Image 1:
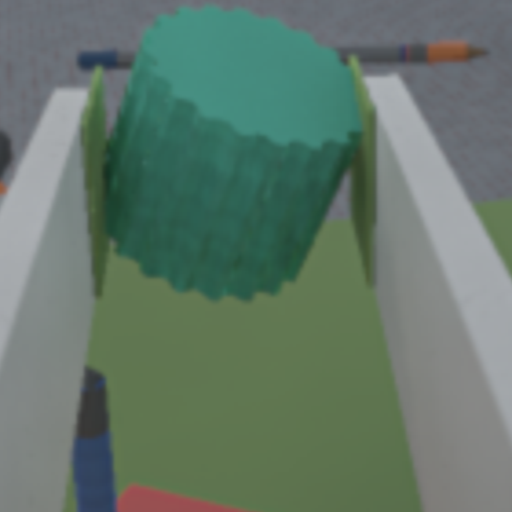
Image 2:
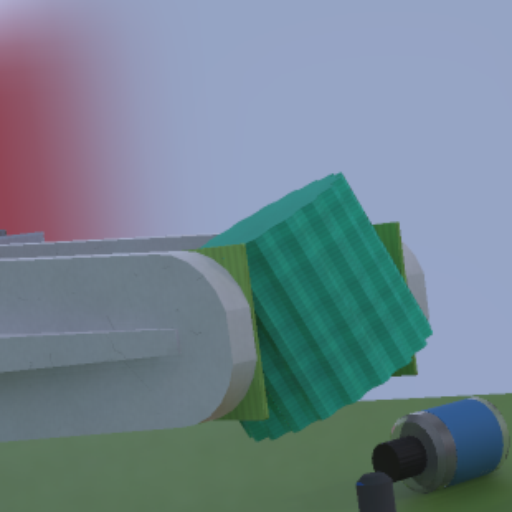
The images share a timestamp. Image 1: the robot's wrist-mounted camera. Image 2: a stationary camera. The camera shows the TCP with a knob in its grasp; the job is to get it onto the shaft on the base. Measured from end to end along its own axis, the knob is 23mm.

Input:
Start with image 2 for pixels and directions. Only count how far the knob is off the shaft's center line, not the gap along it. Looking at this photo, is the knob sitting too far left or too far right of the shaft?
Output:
It's sitting too far left.
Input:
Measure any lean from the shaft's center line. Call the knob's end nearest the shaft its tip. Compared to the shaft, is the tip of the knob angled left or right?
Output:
Right.
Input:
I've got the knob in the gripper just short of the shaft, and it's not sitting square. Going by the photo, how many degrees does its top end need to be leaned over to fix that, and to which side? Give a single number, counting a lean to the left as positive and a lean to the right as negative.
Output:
-23°
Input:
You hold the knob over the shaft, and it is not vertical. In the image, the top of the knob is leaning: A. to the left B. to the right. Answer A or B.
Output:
A
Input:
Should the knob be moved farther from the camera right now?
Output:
Yes
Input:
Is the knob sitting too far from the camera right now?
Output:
No
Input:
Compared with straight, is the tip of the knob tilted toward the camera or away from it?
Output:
The tip is tilted 8° away from the camera.
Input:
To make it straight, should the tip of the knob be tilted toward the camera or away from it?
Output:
The tip should be tilted 8° toward the camera.
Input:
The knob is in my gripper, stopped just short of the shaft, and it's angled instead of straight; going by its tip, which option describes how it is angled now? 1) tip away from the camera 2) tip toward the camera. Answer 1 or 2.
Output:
1
